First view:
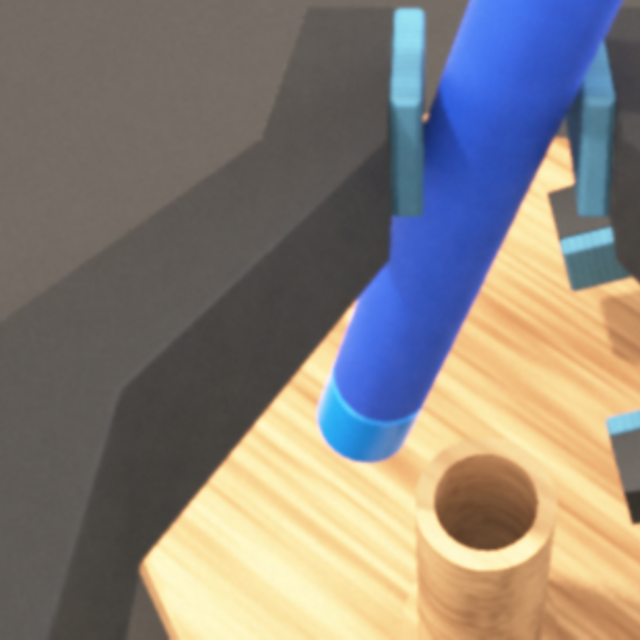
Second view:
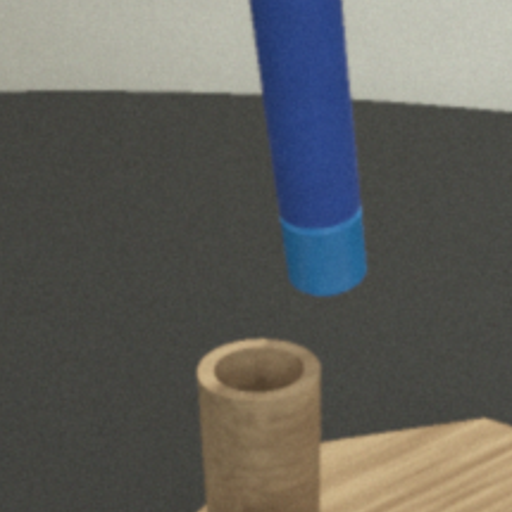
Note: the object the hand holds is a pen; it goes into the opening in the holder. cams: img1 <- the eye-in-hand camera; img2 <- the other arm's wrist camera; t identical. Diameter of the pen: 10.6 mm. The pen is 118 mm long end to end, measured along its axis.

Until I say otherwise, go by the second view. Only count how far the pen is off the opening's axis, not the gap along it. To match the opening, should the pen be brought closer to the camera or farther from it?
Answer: Closer
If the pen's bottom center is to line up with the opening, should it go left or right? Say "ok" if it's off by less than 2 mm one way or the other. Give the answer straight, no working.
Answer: Left
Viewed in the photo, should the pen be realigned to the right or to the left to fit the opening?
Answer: Left
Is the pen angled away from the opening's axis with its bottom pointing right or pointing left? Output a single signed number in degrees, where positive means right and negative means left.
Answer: +6
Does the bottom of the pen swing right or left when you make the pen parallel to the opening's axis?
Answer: Left
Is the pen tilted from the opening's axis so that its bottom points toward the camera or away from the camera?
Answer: Away
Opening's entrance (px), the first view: (485, 501)
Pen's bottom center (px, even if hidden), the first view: (362, 422)
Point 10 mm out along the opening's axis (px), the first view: (487, 460)
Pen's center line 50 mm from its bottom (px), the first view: (466, 182)
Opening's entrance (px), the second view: (258, 368)
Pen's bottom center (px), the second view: (328, 276)
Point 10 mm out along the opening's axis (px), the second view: (257, 300)
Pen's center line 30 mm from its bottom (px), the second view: (305, 83)
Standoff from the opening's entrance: 7.6 mm
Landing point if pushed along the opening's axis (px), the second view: (327, 325)
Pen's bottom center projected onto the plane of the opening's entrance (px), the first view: (364, 454)
